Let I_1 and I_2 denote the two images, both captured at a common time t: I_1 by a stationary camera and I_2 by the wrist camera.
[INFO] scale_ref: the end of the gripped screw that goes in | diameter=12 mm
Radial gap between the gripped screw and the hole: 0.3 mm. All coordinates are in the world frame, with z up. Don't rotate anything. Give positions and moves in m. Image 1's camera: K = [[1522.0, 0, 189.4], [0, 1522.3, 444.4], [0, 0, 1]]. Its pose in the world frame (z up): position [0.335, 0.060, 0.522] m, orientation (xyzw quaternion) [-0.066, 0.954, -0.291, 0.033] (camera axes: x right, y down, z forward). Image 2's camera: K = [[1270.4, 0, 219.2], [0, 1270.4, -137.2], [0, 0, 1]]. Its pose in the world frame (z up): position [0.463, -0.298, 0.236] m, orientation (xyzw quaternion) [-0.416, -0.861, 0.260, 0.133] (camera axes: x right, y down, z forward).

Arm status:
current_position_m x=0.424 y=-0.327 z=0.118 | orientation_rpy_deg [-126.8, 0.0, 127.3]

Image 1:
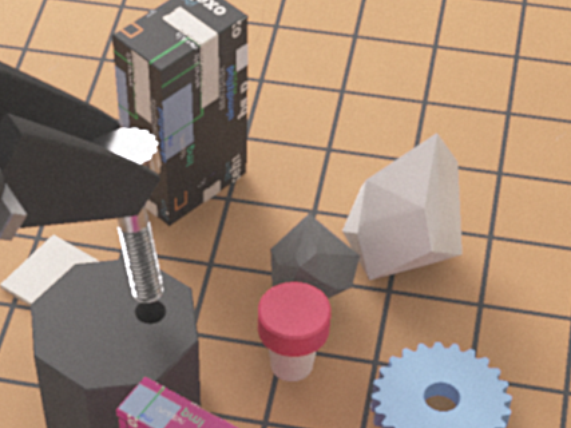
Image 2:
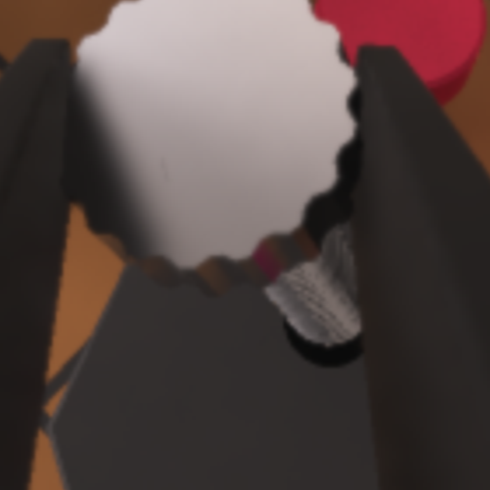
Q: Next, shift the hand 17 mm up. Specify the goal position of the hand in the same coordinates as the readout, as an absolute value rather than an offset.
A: x=0.424 y=-0.327 z=0.135
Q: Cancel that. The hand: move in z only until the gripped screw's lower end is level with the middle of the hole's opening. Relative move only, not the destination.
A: x=0.000 y=0.000 z=-0.010
